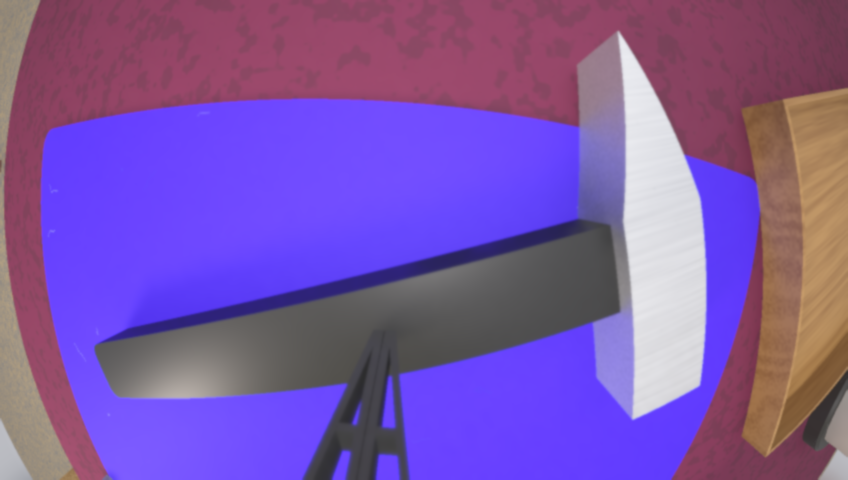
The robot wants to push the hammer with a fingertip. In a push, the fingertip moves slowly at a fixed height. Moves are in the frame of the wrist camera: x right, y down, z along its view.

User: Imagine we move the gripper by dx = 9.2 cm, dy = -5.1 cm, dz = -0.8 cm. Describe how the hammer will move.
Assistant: It slides, and turns clockwise by about 35° (seen from above).

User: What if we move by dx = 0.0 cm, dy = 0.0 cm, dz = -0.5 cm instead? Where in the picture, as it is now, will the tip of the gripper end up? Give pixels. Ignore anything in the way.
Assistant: [382, 343]
